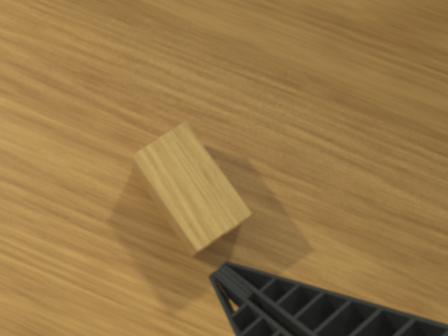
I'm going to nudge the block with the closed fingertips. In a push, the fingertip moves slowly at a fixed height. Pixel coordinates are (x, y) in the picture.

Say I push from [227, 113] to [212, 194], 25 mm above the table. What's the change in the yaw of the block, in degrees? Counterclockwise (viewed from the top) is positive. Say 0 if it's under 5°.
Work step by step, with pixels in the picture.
In the picture, it goes mostly down.
The center of mass is at [188, 190].
The push's line passes right of the center of mass.
Pushing down, right of the center of mass, turns it clockwise.
Answer: -22
